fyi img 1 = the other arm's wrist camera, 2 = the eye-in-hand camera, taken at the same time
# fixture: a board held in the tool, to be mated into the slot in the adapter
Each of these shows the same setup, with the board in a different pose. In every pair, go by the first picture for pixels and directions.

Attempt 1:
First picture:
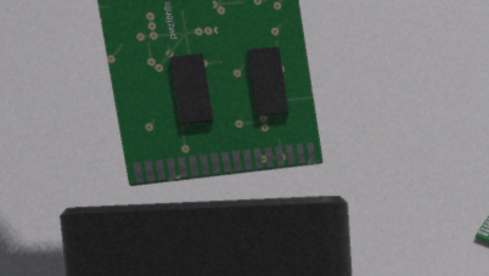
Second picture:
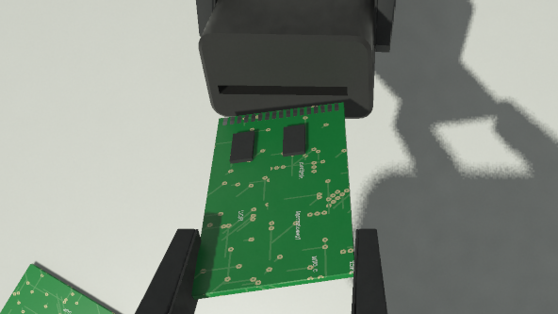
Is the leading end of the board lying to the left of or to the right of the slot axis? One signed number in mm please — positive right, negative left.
0.6

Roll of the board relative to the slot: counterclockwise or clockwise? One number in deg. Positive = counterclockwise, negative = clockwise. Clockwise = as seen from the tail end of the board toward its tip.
6.2
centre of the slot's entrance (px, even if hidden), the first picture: (227, 204)
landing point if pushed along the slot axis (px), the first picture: (230, 205)

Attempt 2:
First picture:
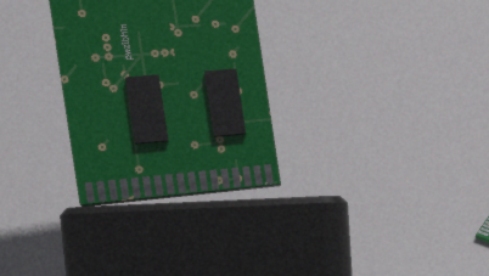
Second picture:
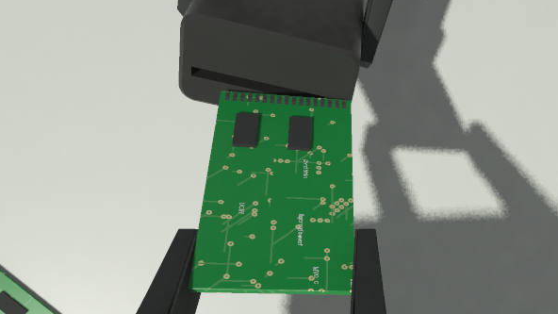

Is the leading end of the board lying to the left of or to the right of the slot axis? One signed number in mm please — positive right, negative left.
-7.8

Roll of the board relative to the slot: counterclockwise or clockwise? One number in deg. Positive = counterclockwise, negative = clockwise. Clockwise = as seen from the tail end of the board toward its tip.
7.3
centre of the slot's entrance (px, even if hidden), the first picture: (227, 204)
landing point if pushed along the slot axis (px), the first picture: (184, 206)

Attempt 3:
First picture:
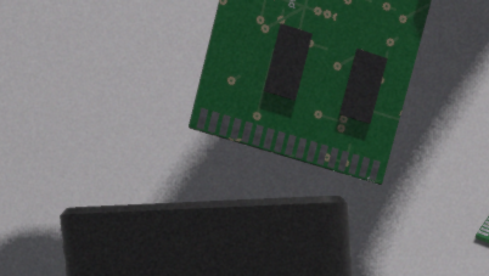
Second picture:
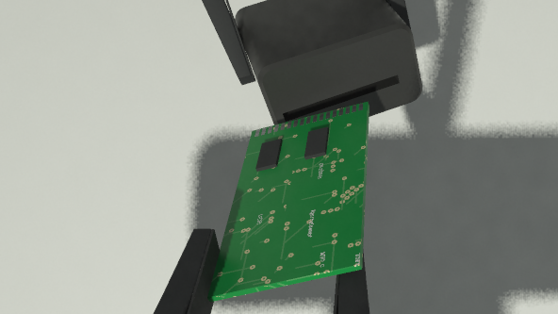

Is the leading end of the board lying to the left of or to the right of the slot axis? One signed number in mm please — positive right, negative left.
11.5

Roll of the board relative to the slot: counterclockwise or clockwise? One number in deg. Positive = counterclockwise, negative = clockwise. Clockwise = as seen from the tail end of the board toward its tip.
5.4
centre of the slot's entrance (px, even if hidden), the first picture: (227, 204)
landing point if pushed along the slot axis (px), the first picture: (290, 201)

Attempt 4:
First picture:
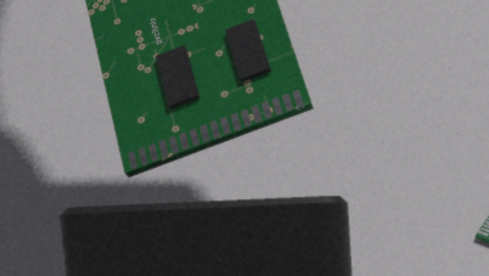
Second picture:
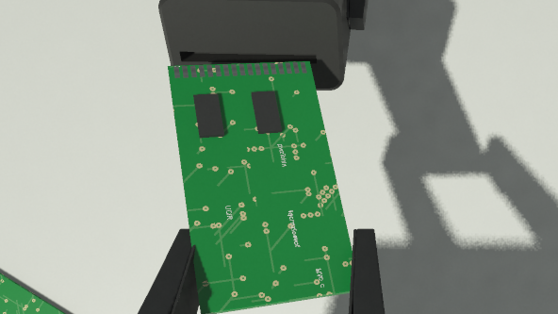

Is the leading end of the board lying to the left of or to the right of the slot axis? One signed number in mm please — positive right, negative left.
-0.5

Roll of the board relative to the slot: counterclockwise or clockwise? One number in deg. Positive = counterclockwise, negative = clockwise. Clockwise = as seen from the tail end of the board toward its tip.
-8.7
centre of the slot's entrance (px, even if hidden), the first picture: (227, 204)
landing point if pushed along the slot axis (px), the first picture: (224, 204)

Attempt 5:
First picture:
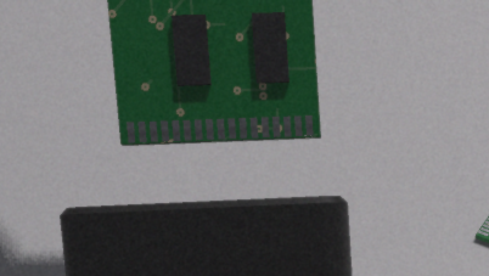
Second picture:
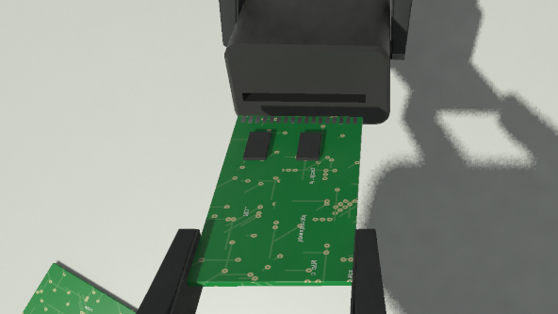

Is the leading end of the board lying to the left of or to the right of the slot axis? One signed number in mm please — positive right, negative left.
0.0

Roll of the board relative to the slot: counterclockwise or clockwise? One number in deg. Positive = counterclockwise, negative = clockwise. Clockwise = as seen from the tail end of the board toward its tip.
0.0
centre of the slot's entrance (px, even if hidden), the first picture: (227, 204)
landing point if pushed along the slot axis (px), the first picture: (227, 204)

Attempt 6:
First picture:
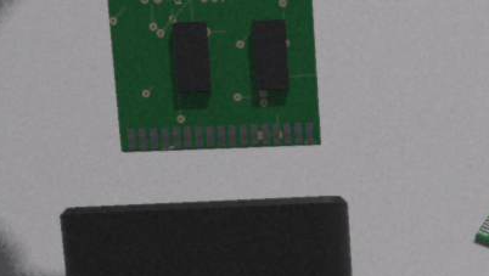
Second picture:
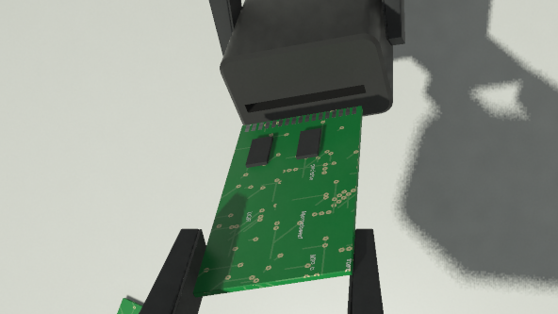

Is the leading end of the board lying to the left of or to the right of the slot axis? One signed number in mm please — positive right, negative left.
0.0

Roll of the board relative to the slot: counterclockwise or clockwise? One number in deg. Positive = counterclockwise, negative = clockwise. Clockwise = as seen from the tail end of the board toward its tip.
0.0
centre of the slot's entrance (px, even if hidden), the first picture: (227, 204)
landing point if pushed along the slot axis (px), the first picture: (227, 204)
